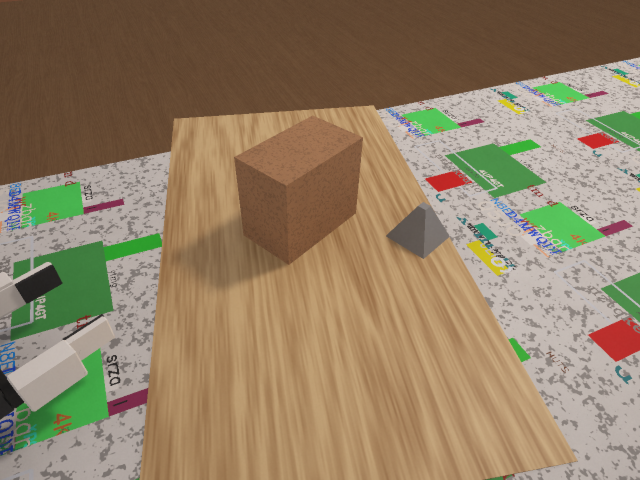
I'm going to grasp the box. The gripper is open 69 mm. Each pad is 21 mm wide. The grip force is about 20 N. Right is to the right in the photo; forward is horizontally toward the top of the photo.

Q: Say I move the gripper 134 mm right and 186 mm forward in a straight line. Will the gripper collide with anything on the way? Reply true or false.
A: true
